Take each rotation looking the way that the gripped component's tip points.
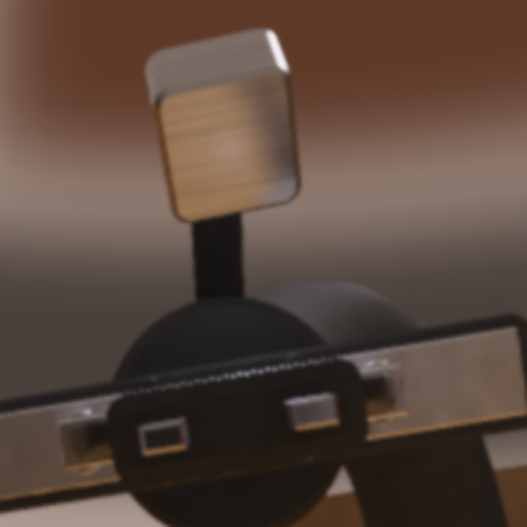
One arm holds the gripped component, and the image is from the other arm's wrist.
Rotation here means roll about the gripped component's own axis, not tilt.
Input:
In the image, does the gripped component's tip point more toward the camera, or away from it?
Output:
Toward
